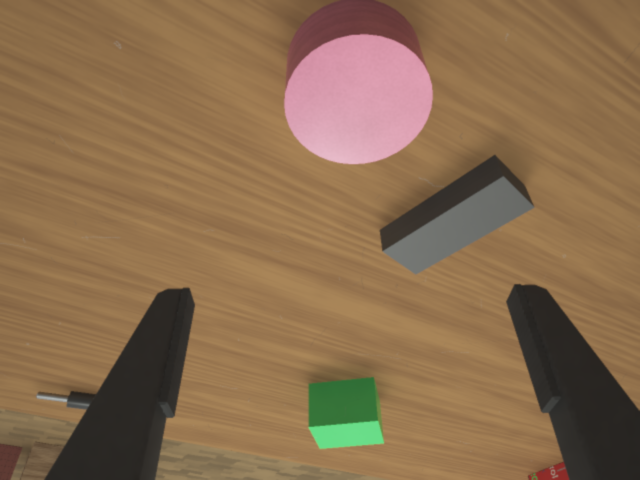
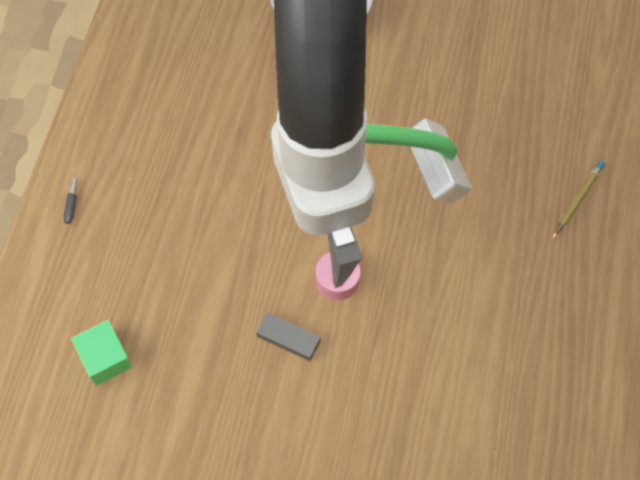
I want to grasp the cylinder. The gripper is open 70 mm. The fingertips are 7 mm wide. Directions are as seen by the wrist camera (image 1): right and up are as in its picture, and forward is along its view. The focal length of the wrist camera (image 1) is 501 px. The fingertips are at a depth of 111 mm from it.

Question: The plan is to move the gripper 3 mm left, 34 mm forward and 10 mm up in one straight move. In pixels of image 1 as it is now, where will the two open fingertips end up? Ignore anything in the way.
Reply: (211, 247) and (454, 245)

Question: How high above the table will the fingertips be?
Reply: 45 mm

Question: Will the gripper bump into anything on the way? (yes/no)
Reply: no

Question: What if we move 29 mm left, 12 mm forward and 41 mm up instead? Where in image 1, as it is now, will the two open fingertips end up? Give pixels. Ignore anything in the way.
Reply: (85, 123) and (371, 121)

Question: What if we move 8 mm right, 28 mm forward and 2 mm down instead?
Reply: (246, 293) and (499, 290)

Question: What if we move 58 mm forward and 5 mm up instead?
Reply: (236, 261) and (444, 258)

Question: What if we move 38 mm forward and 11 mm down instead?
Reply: (225, 320) and (461, 317)

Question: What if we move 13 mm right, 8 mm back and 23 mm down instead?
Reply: (247, 412) and (587, 407)

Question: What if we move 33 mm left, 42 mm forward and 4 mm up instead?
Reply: (117, 266) and (348, 263)
